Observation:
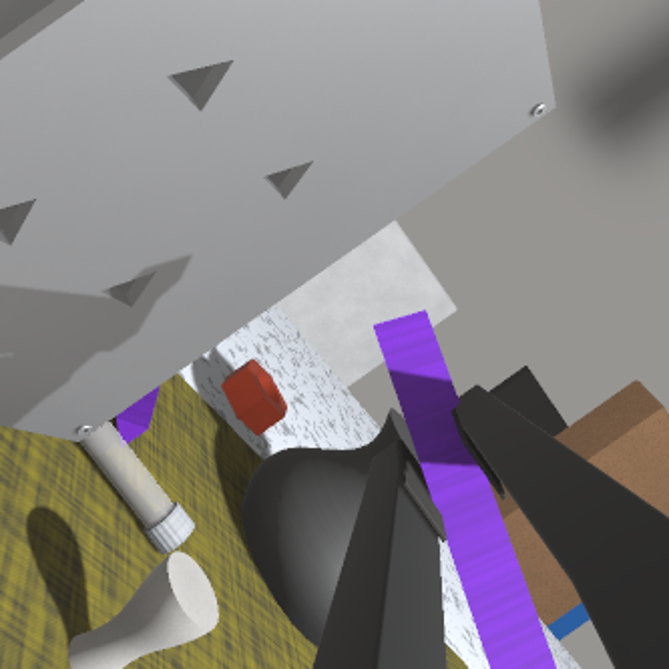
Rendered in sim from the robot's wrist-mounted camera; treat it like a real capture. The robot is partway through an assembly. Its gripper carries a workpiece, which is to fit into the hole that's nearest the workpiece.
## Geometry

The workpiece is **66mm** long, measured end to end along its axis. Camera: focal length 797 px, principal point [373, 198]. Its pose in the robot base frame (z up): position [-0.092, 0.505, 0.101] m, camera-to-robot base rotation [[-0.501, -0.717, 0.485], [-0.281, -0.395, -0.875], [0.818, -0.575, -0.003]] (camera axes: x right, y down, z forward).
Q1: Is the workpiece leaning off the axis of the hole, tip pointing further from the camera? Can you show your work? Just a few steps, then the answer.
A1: If it were straight, the workpiece would be seen about 69° from end-on
It's seen about 82° from end-on
Its tail end leans 82 - 69 = 13° further from the camera, so its tip points nearer to the camera
Final answer: no

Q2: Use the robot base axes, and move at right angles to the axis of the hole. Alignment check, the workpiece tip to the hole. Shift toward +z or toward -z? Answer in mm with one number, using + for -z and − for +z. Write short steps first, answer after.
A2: Move to the right ≈ -2.6 mm, along [0.00, -0.08, 1.00]
Move further from the camera ≈ -1.8 mm, along [0.00, -1.00, -0.08]
z: -2.6 × 1.0 + -1.8 × -0.08 = -2.5 mm
Final answer: 2.5

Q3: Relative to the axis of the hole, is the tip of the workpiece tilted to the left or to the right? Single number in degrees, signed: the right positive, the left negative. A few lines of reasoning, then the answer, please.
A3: Tip at [394, 321]
50 mm back along its center line: [488, 590]
If it were straight, that would be at [551, 563]
The difference has a component of 69.3 px to the left
At about 5.92 px/mm, that's 69.3 / 5.92 = 11.7 mm
Its tail end leans asin(11.7 / 50) = 14° that way, so its tip points to the right
Final answer: 14

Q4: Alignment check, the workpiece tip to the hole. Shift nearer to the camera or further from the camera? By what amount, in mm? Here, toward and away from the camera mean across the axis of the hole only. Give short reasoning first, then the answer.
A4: Tip at [394, 321], hole at [287, 179]
Gap along the axis ≈ 40.0 mm
Pushed straight in, it lands at [300, 176]
Its miss has a component of 4.6 px further from the camera
Scale that way ≈ 2.54 px/mm
Offset = 4.6 / 2.54 = 1.8 mm
Final answer: 1.8 mm nearer

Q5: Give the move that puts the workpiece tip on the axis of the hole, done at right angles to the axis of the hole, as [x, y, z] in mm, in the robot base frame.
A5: [0.0, 2.0, -2.4]

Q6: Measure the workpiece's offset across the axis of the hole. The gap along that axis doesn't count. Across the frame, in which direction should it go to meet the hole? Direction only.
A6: left

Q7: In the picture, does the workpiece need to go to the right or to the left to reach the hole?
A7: It needs to go to the left.

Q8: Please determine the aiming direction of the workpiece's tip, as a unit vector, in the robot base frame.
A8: [0.95, 0.19, 0.25]
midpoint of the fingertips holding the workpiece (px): [442, 446]
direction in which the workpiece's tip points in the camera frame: [-0.32, -0.90, 0.29]
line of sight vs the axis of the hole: 56°
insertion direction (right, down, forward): [-0.50, -0.72, 0.48]
